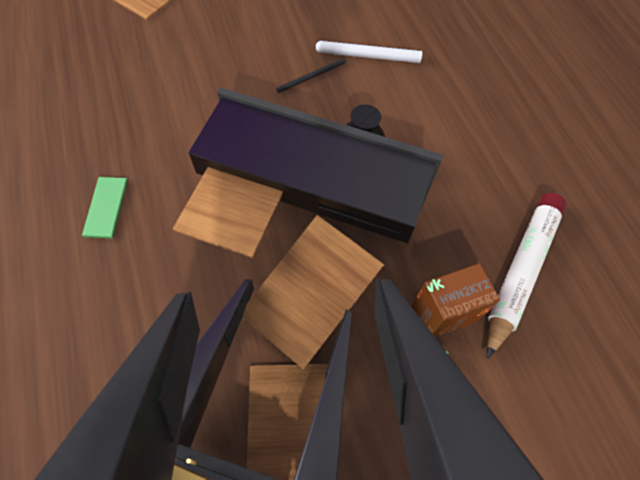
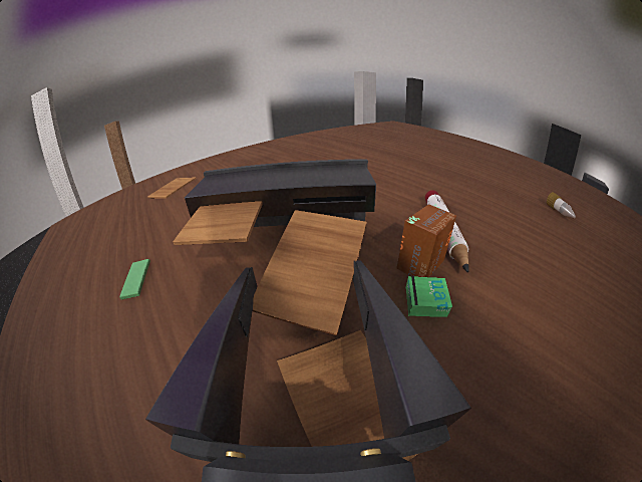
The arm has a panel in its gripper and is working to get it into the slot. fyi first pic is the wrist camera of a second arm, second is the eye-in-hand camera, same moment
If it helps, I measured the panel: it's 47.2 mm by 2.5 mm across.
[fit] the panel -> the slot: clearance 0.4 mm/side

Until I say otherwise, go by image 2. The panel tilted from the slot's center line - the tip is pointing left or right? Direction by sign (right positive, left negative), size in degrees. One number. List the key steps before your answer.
Tip at [329, 216]
50 mm back along its center line: [304, 284]
If it were straight, that would be at [334, 268]
The difference has a component of 33.8 px left
At about 2.0 px/mm, that's 33.8 / 2.0 = 16.9 mm
Its rear end leans asin(16.9 / 50) = 20° that way, so its tip points right
Answer: 20
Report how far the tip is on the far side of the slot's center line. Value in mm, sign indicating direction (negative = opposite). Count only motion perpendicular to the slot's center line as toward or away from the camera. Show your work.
Image 2: tip at [329, 216], slot at [329, 199]
Image 1: tip at [350, 239], slot at [358, 218]
Let g be the gap along the axis, d the offset away from image 2's camera, and s the offset to the right in image 2
s ≈ -1.2 mm
In image 2 it looks 10.8 mm out along the axis: 0.43 g + 0.9 d + 0.01 s = 10.8
In image 1 it looks 12.8 mm out along the axis: 0.87 g + 0.48 d - 0.08 s = 12.8
Solving: g = 10.8 mm, d = 6.8 mm
Answer: 6.8
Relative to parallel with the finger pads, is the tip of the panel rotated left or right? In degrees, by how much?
21 degrees right
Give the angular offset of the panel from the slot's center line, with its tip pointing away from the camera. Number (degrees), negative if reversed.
-16
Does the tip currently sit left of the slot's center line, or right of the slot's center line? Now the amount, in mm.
1.2 mm left
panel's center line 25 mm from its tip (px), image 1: [322, 274]
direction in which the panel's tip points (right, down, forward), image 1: [0.62, -0.78, 0.08]
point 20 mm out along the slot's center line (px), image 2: [331, 214]
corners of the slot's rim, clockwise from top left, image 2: [293, 199], [365, 196], [365, 200], [293, 203]
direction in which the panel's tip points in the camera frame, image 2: [0.29, -0.77, 0.57]
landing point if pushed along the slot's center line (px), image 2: [329, 208]
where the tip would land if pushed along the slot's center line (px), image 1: [356, 223]
